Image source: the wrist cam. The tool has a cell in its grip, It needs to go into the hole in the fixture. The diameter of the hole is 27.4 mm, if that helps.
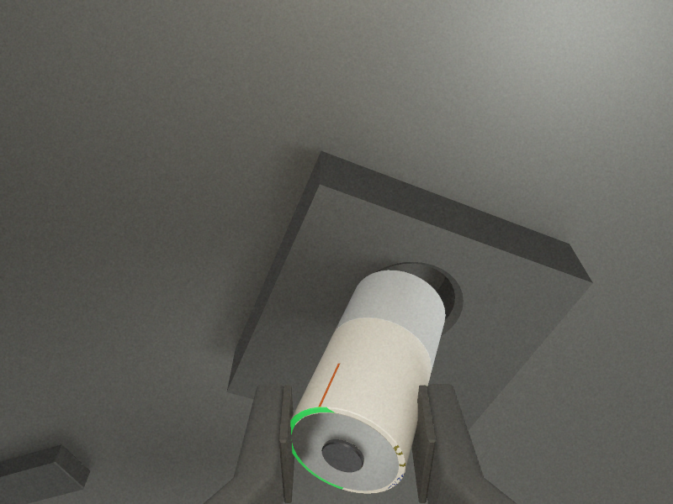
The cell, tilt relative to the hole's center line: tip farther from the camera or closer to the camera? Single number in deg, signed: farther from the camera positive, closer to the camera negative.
5

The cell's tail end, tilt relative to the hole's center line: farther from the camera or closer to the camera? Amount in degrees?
closer, 5 degrees

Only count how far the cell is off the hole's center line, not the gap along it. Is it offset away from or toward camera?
Toward

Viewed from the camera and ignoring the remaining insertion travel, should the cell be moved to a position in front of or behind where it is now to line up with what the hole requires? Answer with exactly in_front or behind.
behind

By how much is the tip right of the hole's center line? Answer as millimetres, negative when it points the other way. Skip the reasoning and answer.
-3

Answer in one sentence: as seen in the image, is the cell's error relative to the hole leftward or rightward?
Its error is leftward.

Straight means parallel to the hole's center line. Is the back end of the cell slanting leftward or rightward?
It slants leftward.

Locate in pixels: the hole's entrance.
x=407, y=306

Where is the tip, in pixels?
x=398, y=308

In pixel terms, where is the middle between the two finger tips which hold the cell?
x=354, y=416

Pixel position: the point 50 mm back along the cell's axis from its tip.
x=343, y=453

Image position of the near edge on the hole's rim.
x=402, y=268

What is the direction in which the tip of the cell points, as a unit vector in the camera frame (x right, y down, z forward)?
[0.32, -0.52, 0.79]

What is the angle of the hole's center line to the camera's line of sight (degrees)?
41 degrees

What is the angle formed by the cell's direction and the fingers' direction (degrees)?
18 degrees

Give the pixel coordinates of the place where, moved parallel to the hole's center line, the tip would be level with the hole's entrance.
x=397, y=299
